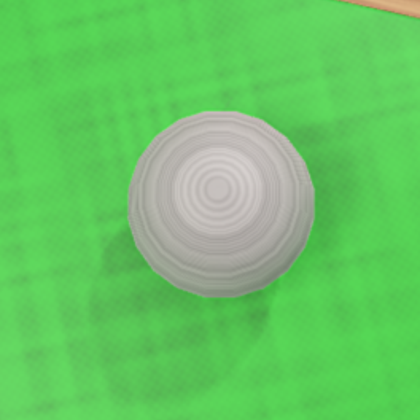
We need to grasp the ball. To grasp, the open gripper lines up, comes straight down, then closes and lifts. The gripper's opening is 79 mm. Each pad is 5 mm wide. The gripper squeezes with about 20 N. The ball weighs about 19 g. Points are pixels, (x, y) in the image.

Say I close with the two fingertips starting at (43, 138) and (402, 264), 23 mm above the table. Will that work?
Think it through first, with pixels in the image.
Way in: clear.
The fingers overlap it by 16 mm from their tips.
Width at the pads: 37 mm
Once gripped, the pads press on it about 10° from head-on.
Weight: about 19 g
Center of mass: (221, 205), 0 mm horizontally from the middle of where it's gripped
The pads can hold that.
Answer: Yes.
